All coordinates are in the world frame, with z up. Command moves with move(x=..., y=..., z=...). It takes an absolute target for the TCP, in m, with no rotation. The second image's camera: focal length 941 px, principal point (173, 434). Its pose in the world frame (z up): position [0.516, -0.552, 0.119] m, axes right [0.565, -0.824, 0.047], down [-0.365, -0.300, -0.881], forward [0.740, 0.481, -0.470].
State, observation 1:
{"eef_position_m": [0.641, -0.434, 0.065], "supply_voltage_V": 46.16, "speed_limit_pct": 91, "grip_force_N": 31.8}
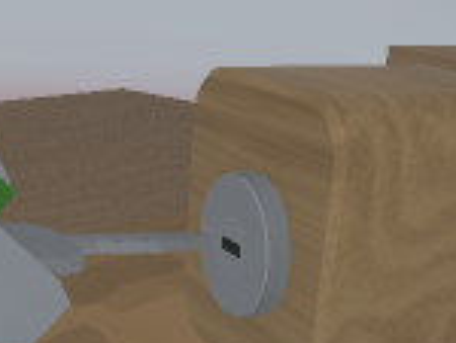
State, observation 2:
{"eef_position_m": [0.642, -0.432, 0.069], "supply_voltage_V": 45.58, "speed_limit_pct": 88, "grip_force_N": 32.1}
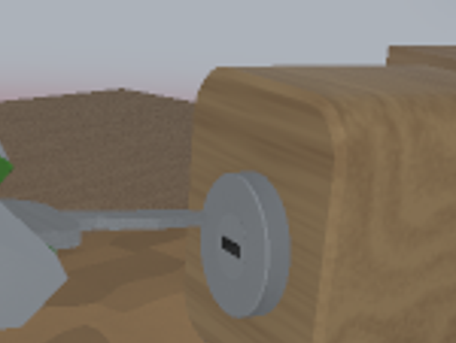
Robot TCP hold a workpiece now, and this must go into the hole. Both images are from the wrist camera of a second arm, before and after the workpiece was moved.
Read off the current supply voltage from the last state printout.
45.58 V
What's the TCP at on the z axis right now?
0.069 m
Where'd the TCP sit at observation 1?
[0.641, -0.434, 0.065]
